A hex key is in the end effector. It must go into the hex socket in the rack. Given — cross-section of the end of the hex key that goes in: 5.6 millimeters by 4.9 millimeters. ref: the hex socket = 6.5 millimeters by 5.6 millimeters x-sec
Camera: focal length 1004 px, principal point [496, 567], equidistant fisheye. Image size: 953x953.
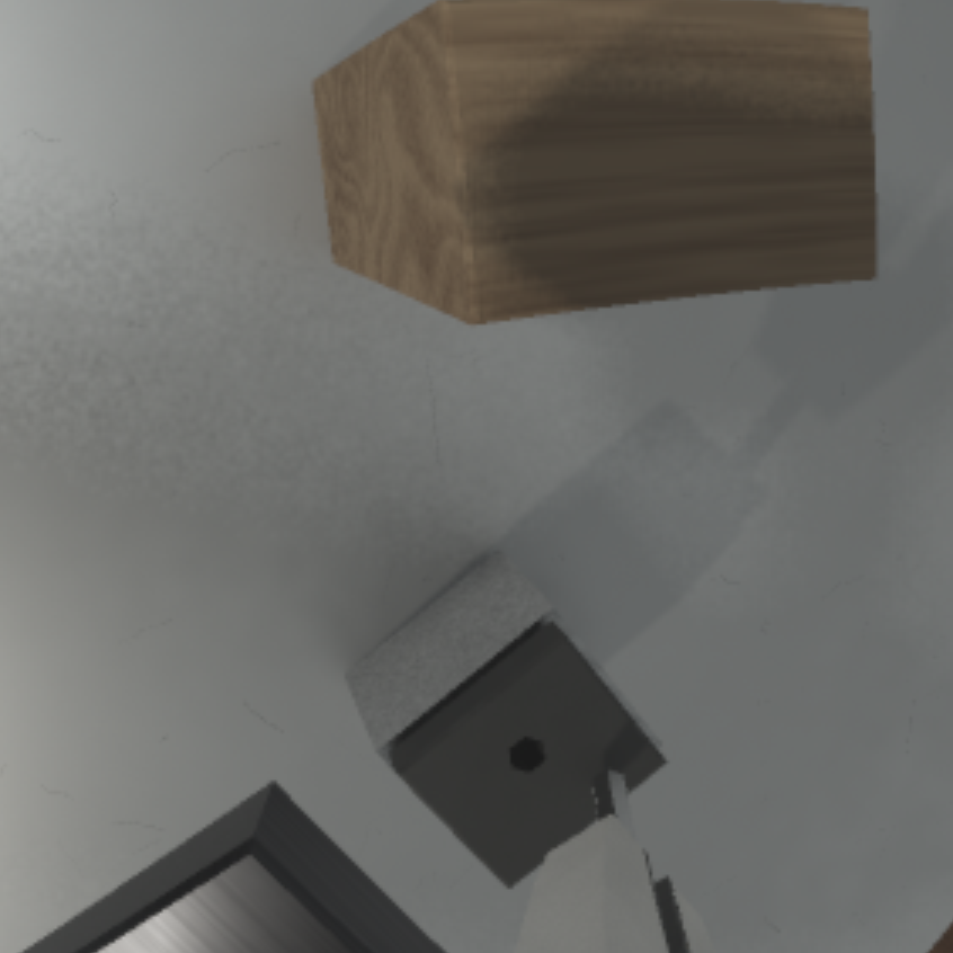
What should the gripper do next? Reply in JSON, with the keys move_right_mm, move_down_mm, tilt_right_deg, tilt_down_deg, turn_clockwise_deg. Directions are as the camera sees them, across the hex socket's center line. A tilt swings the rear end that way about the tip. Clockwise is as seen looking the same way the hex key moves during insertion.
{"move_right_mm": -12.5, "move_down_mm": -4.8, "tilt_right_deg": 12, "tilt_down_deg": -6, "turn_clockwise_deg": 0}

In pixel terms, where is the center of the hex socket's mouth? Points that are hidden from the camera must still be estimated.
[527, 754]

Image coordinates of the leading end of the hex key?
[608, 782]

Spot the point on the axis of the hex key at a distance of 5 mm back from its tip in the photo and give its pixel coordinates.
[611, 799]

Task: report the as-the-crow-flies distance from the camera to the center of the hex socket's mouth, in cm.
15.8 cm

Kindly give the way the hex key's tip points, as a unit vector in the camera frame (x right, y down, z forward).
[0.00, -0.32, 0.95]

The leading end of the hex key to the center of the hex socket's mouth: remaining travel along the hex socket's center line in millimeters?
3.1 mm

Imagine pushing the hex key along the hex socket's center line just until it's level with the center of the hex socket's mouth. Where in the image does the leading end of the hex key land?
[602, 775]

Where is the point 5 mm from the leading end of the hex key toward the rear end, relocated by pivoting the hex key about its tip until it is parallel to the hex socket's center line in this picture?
[617, 796]

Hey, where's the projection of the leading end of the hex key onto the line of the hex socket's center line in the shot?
[532, 762]
